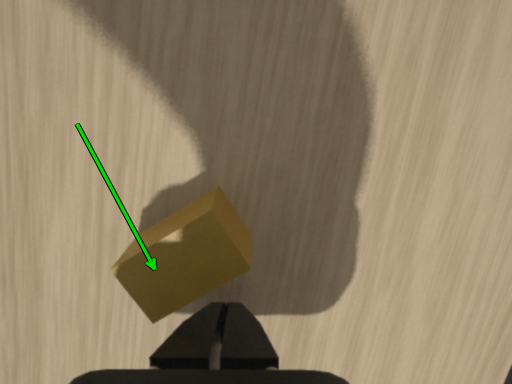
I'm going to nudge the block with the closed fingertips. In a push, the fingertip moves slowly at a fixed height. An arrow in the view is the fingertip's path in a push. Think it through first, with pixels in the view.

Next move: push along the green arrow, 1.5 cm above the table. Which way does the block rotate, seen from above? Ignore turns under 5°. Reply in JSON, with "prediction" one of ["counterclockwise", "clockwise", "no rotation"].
Center of mass: [188, 250]
Path: [77, 124] to [154, 268]
Looking along the push, its line passes 1.7 cm right of the center of mass.
Pushing on the right turns it counterclockwise.
Answer: {"prediction": "counterclockwise"}
